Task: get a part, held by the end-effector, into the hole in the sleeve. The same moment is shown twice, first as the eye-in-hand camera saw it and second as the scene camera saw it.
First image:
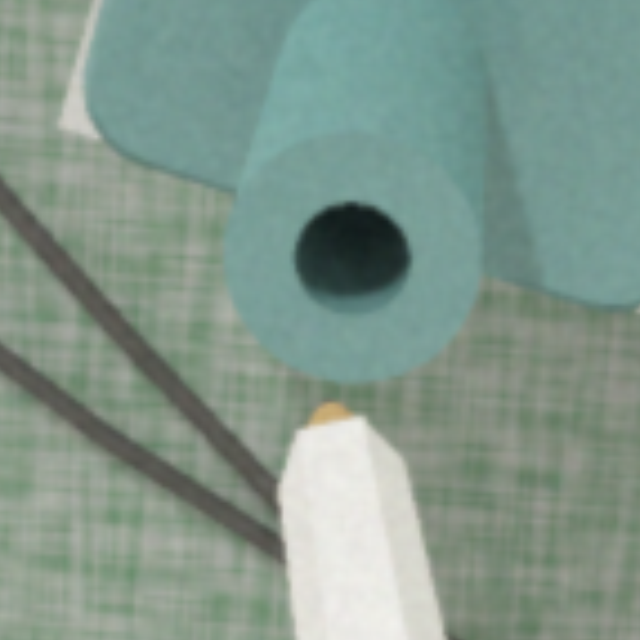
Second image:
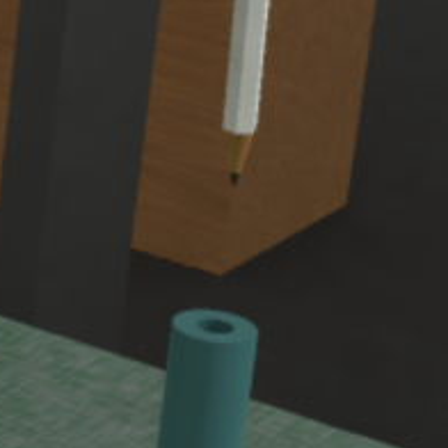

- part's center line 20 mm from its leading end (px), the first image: [348, 513]
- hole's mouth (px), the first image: [352, 259]
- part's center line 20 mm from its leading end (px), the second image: [242, 100]
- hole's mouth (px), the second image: [215, 326]
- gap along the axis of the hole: 32.8 mm
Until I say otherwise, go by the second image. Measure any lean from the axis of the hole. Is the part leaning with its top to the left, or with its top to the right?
Top to the left
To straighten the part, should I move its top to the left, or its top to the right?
Top to the right
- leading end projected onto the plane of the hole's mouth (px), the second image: [215, 326]
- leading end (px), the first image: [328, 403]
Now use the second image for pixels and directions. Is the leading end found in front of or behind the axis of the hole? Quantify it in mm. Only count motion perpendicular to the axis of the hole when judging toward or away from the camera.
0.0 mm
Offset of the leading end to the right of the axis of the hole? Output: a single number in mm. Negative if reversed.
0.0
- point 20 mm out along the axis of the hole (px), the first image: [338, 341]
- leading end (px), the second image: [233, 185]
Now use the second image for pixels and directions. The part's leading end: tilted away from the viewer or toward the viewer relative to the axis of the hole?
away
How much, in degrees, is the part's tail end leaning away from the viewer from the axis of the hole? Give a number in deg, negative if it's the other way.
-6
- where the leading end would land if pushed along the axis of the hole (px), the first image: [352, 259]
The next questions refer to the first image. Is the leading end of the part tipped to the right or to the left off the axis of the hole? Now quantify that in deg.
6° left
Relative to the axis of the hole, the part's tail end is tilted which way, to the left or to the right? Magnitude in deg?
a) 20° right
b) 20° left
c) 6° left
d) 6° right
d
